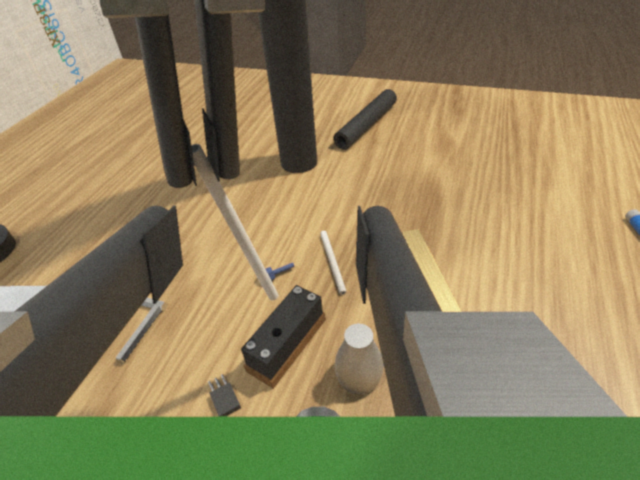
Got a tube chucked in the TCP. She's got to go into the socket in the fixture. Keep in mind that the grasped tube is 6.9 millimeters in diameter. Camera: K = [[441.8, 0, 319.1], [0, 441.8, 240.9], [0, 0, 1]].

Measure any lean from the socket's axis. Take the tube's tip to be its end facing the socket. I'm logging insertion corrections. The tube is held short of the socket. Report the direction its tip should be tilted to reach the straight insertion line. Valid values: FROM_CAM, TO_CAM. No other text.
TO_CAM
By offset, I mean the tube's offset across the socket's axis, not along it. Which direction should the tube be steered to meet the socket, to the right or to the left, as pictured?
It should be steered to the left.
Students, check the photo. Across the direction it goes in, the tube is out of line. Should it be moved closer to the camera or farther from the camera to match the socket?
Closer
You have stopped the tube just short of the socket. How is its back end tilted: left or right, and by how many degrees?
Left, 10°
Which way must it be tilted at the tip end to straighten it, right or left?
left
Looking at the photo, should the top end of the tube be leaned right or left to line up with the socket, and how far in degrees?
Right, 10°
